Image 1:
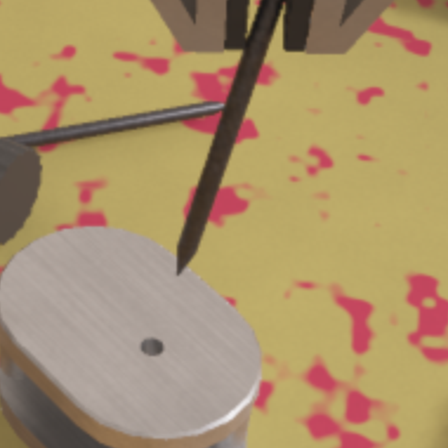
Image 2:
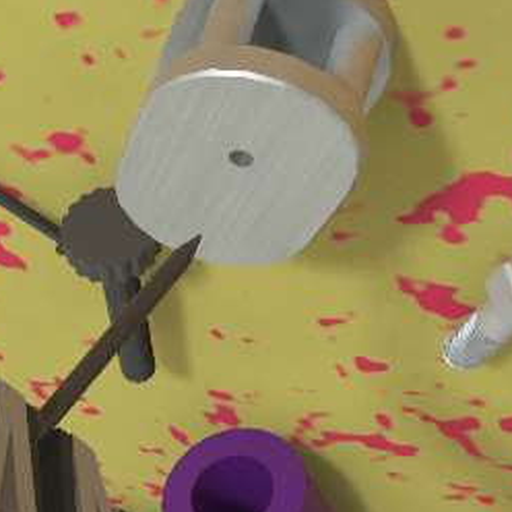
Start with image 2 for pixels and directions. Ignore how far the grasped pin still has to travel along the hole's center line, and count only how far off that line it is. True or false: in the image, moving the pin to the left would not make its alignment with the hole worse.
False

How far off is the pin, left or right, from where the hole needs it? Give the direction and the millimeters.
1.4 mm left

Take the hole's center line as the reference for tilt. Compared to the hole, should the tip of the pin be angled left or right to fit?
Left.

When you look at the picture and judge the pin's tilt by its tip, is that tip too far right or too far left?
The tip is too far right.

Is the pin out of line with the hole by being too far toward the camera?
Yes
